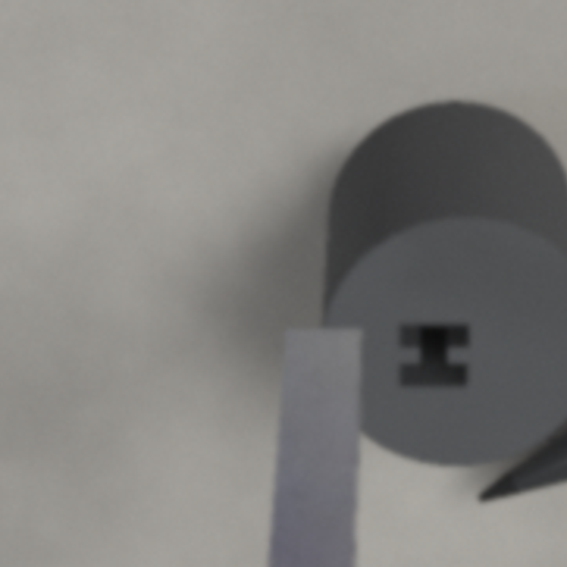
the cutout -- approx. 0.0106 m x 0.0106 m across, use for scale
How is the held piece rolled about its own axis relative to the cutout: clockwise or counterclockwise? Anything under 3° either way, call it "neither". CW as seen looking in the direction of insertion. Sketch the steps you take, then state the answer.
Across its tip, its midline runs from x=288, y=357 to x=361, y=358
Matched to the cutout, that would run from x=288, y=357 to x=361, y=358
So it's rolled about 0°
So: neither

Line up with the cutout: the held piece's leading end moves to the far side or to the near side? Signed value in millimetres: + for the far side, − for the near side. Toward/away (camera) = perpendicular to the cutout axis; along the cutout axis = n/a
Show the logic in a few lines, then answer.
Tip at x=324, y=357, cutout at x=433, y=356
Gap along the axis ≈ 26.9 mm
Pushed straight in, it lands at x=330, y=262
Its miss has a component of 93.9 px to the near side
Scale that way ≈ 6.12 px/mm
Offset = 93.9 / 6.12 = 15.3 mm
So: 15.3

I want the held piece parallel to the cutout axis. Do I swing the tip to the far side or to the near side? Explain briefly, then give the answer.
Tip at x=324, y=357
30 mm back along its center line: x=315, y=529
If it were straight, that would be at x=318, y=488
The difference has a component of 44.1 px to the far side
At about 6.87 px/mm, that's 44.1 / 6.87 = 6.4 mm
Its rear end leans asin(6.4 / 30) = 12° that way, so its tip points to the near side
So: far side
